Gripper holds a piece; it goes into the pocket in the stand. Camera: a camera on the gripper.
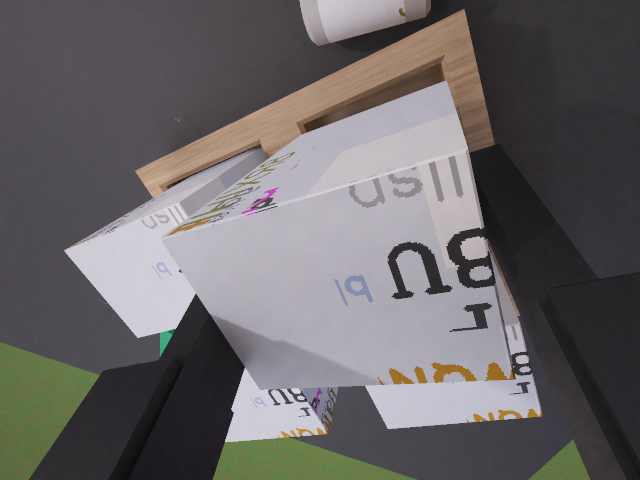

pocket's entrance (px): (386, 151)
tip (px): (384, 165)
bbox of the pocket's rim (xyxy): [302, 62, 471, 218]
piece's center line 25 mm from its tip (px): (376, 188)
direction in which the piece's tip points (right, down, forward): [0.25, -0.50, 0.83]
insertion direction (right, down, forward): [0.19, -0.49, 0.85]
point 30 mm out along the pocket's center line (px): (381, 172)
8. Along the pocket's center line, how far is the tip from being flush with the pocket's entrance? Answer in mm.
Unclear from nearly end-on: about 12 to 28 mm. A look from the side would help.
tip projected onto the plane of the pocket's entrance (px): (386, 154)
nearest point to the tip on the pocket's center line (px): (383, 161)
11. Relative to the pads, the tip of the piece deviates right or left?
right
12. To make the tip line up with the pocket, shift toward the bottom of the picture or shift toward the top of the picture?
up
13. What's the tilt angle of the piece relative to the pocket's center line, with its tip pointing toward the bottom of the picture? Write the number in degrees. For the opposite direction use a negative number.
-1.5
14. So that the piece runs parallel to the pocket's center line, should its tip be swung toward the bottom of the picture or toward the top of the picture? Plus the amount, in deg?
down, 1.5°
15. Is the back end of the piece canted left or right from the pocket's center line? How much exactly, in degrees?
left, 3.6°
